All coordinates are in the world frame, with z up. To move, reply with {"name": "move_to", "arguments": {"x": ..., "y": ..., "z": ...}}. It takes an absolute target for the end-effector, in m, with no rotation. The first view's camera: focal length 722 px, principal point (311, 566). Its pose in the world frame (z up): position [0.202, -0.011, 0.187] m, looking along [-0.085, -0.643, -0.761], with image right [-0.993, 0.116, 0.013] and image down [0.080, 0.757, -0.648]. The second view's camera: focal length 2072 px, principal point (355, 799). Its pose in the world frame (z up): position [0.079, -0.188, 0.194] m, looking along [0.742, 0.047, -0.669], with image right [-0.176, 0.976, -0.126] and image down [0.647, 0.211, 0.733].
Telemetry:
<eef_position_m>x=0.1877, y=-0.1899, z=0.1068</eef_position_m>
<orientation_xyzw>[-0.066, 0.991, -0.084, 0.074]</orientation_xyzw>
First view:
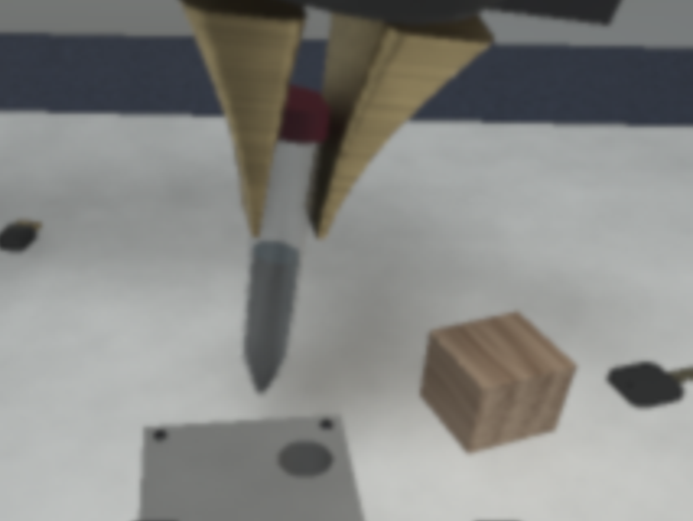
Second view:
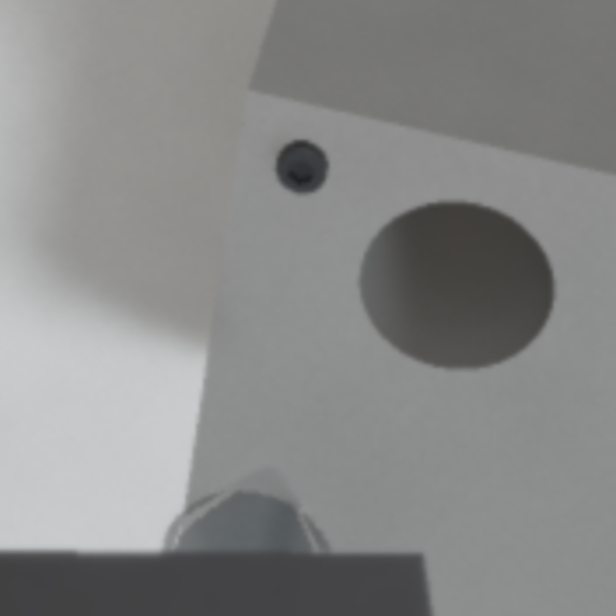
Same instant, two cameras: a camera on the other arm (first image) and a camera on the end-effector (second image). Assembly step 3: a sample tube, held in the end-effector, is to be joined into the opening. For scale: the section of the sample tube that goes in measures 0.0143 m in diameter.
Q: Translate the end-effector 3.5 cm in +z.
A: {"name": "move_to", "arguments": {"x": 0.1877, "y": -0.1899, "z": 0.1418}}
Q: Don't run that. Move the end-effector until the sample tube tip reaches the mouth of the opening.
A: {"name": "move_to", "arguments": {"x": 0.1754, "y": -0.1776, "z": 0.0902}}
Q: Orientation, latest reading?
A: [-0.066, 0.991, -0.084, 0.074]
